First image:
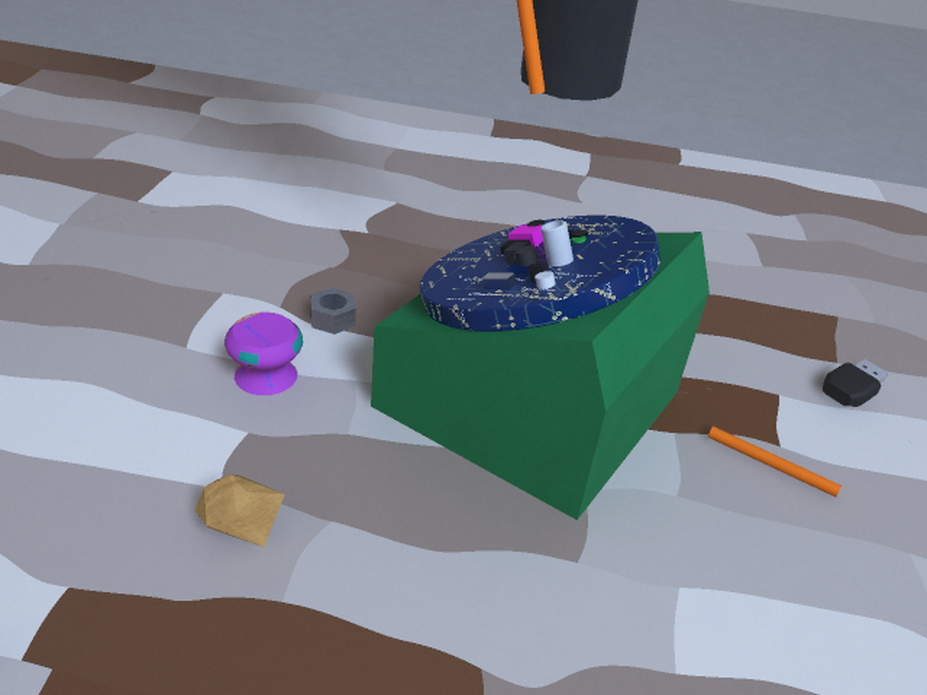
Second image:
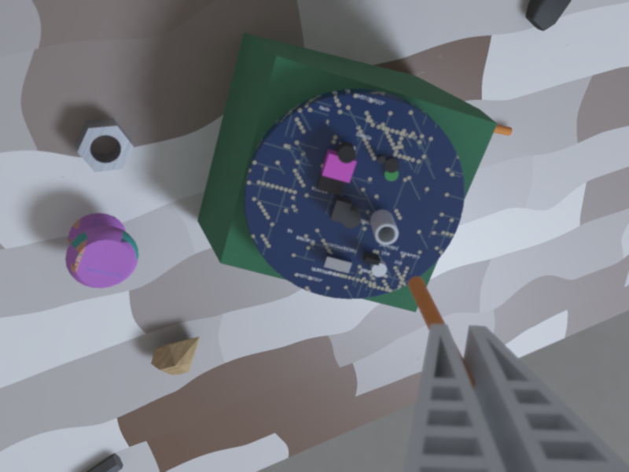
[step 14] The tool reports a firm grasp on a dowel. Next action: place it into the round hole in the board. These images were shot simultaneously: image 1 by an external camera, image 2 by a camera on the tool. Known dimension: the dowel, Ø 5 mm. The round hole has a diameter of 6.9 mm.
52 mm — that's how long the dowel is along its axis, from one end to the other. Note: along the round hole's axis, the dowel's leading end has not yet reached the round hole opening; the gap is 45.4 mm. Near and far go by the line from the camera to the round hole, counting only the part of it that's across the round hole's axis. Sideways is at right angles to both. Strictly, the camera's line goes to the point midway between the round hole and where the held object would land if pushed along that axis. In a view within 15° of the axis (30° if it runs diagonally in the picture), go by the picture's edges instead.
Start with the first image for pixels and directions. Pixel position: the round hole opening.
(553, 224)
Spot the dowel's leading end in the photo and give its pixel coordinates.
(537, 92)
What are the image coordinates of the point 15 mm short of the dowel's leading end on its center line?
(530, 46)
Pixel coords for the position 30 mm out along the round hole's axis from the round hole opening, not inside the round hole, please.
(536, 141)
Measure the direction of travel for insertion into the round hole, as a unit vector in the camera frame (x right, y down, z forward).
[0.23, 0.88, 0.40]
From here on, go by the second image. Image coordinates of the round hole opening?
(386, 234)
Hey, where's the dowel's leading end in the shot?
(415, 283)
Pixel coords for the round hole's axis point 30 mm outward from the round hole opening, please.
(398, 270)
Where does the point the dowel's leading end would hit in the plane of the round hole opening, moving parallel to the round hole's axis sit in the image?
(393, 225)
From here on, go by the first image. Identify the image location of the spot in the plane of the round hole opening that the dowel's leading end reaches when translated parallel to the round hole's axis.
(562, 220)
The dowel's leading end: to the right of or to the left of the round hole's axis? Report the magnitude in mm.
4 mm right
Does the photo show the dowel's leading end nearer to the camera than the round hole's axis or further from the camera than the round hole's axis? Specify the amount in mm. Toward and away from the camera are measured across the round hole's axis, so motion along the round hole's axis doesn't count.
3 mm further
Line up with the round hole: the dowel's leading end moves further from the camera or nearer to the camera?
Nearer
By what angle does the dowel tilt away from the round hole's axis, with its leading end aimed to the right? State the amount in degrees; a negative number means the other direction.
-3
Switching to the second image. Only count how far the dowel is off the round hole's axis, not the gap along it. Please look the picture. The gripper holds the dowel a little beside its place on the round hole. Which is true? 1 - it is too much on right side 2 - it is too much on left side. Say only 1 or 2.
1
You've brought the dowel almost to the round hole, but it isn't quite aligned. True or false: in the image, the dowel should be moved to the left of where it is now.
True
